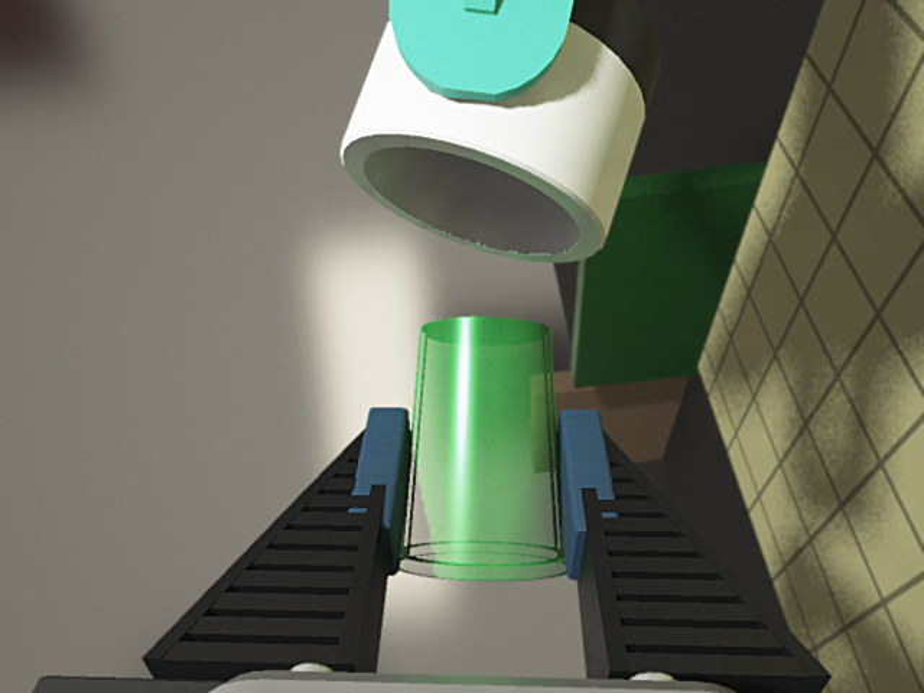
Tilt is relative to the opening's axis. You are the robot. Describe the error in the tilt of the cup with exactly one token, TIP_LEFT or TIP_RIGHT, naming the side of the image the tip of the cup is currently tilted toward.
TIP_LEFT
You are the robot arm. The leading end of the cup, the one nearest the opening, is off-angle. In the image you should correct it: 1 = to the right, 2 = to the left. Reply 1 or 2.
1
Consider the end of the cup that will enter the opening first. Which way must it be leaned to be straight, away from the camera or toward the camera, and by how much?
Toward the camera, 2°
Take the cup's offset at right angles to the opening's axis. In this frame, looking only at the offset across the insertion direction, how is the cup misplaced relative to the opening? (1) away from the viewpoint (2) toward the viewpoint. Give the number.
1
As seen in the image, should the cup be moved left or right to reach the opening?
Left
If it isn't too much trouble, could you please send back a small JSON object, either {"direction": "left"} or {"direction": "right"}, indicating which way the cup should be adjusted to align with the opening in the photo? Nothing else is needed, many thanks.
{"direction": "left"}
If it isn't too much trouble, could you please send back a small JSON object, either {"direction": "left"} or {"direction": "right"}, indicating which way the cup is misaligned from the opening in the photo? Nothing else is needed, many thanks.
{"direction": "right"}
